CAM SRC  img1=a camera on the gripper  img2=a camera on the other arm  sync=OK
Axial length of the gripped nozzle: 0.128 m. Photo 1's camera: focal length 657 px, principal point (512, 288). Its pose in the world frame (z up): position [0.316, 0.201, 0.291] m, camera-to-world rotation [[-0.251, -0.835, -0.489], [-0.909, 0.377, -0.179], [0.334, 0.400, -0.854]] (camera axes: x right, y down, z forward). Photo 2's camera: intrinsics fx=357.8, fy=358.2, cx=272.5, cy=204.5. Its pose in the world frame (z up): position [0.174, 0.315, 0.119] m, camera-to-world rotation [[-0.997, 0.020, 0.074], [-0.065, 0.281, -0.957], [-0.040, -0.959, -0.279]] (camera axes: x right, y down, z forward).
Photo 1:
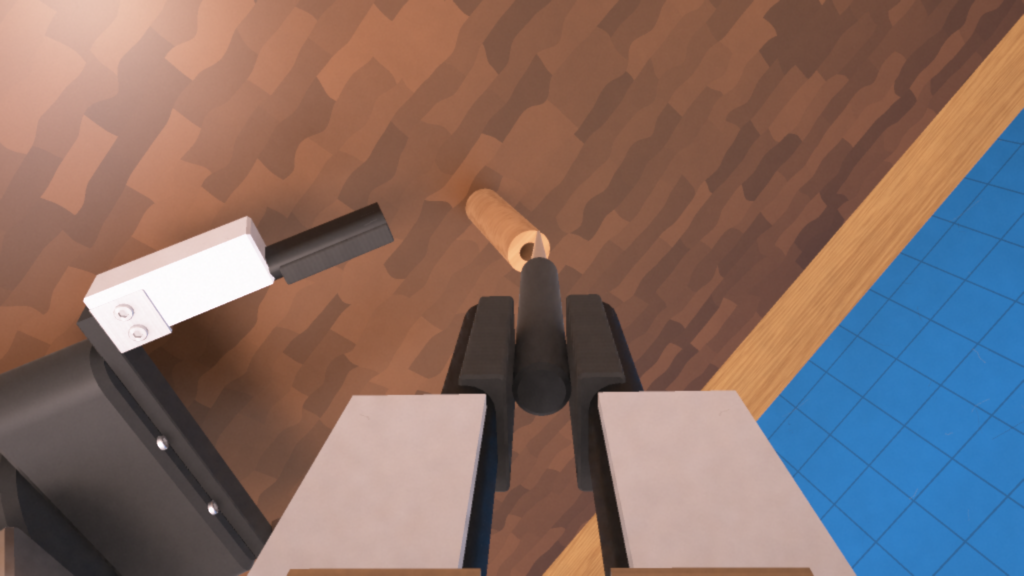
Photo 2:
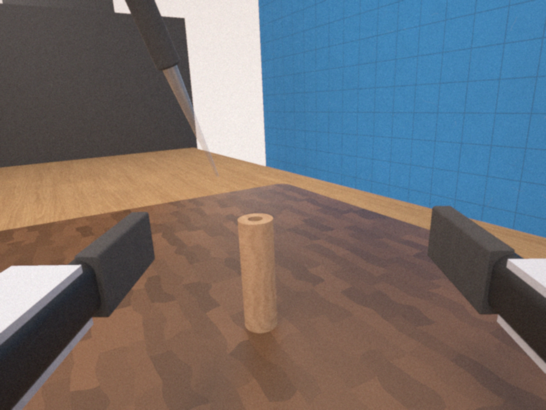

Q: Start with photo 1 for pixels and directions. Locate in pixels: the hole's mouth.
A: (529, 251)
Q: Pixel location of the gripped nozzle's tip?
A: (538, 232)
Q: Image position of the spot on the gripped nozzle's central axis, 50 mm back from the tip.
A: (539, 269)
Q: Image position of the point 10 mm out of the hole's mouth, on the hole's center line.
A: (538, 260)
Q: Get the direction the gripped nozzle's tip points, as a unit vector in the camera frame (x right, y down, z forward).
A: [0.03, -0.30, 0.95]
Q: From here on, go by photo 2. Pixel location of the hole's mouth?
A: (255, 218)
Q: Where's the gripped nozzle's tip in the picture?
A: (217, 176)
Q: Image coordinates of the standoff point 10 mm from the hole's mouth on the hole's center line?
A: (254, 199)
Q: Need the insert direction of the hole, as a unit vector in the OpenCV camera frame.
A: [0.04, 0.96, 0.28]
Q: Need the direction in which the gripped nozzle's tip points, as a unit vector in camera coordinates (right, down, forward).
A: [0.29, 0.79, 0.54]
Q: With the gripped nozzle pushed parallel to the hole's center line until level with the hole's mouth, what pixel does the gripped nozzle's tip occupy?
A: (221, 219)
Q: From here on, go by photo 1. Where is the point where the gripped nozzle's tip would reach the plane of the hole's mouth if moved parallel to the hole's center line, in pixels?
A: (516, 213)
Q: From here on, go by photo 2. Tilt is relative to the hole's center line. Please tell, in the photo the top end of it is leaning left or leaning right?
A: left
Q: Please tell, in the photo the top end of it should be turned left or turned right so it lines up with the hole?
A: right
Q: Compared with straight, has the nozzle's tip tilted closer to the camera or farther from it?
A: Farther from the camera.
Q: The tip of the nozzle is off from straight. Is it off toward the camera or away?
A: away
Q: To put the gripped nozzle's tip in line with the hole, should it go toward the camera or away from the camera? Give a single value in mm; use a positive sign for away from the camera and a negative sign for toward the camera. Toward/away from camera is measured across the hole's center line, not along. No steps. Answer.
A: -3
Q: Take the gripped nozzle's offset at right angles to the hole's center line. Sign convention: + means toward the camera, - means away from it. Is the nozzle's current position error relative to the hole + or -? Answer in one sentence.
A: The error is -.
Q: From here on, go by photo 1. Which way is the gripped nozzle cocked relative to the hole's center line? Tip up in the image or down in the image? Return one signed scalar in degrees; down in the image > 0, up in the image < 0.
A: 8
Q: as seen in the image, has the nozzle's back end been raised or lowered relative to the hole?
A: it's been raised.
